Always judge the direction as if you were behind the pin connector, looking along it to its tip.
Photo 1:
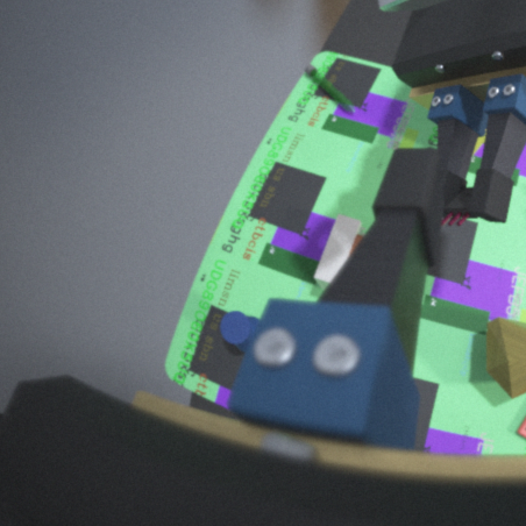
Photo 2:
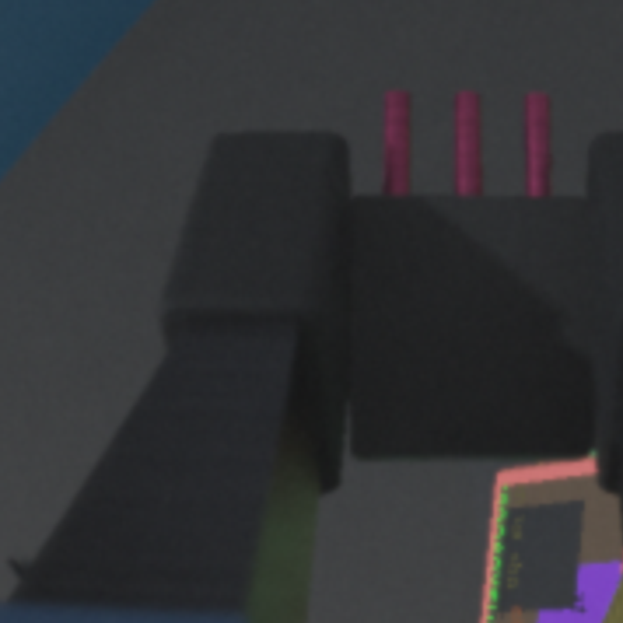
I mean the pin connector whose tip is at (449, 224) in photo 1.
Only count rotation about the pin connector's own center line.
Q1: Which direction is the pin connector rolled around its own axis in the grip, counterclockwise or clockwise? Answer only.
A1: clockwise
